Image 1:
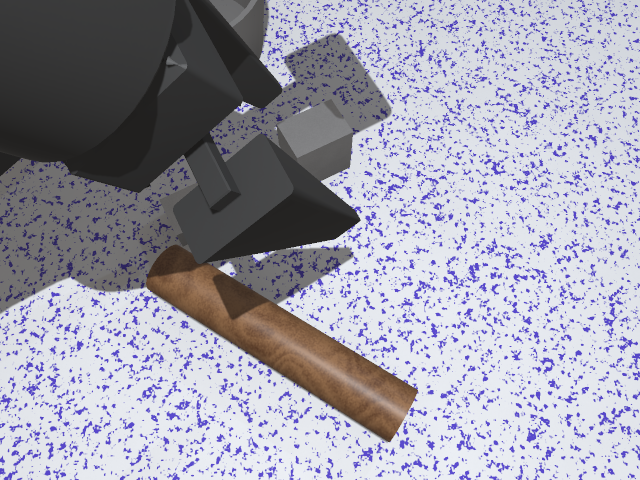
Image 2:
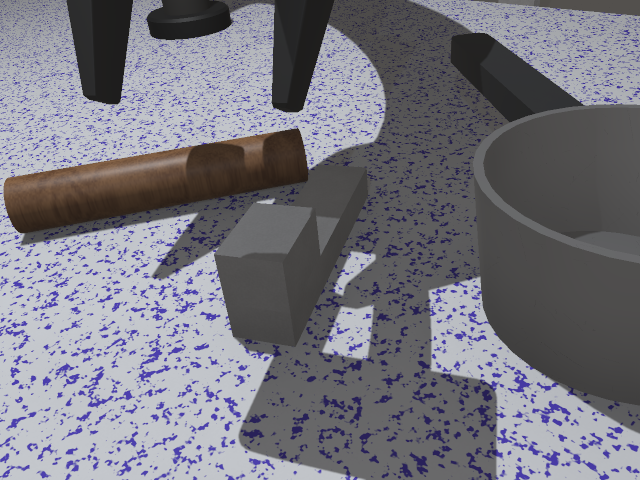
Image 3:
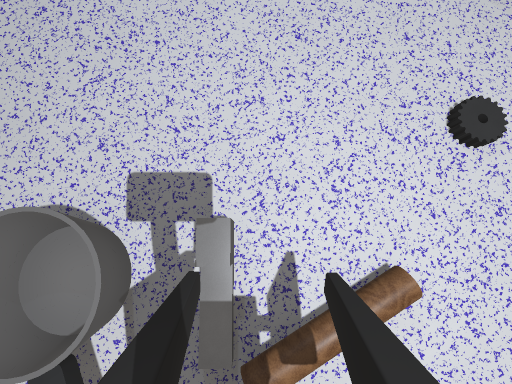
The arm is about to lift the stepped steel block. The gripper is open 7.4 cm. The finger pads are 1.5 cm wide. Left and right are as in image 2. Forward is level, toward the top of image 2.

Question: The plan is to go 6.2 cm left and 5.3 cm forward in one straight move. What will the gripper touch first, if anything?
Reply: Nothing
